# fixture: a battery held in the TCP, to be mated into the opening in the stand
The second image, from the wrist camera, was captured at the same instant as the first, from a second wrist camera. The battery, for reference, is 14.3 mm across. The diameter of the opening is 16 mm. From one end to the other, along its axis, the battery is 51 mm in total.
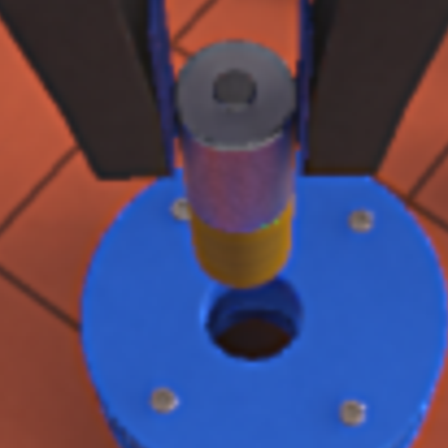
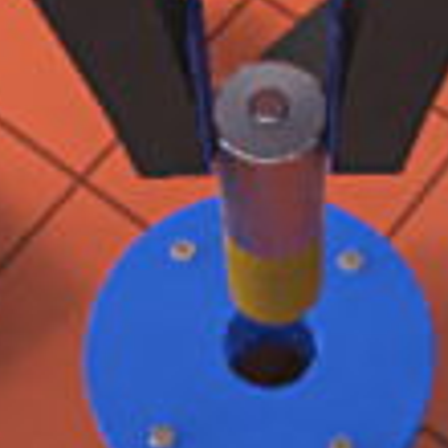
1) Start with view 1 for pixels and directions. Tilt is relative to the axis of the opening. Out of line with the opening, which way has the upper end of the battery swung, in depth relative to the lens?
Toward the lens

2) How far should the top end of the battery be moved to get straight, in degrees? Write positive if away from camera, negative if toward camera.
+3°

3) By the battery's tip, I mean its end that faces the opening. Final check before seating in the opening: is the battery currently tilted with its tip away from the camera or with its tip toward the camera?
It is tilted with its tip 3° away from the camera.

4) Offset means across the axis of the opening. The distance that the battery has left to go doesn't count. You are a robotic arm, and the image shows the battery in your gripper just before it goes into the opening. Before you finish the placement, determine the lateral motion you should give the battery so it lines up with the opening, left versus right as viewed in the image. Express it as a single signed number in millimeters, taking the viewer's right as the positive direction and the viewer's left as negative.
+1 mm

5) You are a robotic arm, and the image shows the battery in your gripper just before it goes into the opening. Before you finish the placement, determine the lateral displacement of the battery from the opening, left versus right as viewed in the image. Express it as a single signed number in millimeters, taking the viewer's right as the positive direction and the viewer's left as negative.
-1 mm
